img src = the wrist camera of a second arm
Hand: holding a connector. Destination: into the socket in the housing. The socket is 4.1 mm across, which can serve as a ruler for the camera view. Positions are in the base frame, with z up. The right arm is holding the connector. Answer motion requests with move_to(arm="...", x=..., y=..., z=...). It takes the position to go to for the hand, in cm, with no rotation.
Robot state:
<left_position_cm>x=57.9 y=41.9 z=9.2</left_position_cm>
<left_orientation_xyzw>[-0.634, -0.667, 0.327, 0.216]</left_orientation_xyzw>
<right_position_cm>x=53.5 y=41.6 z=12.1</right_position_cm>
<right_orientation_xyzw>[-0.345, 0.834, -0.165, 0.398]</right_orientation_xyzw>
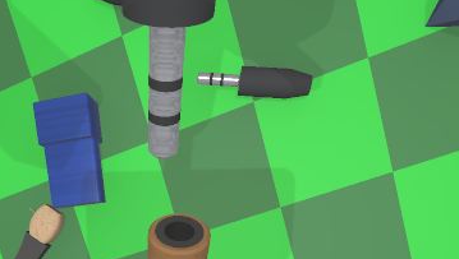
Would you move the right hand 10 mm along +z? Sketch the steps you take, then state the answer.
Now at x=53.5 y=41.6 z=12.1
Move by x=0.0 y=0.0 z=1.0
x: 53.5 + 0.0 = 53.5
y: 41.6 + 0.0 = 41.6
z: 12.1 + 1.0 = 13.1
So: move_to(arm="right", x=53.5, y=41.6, z=13.1)
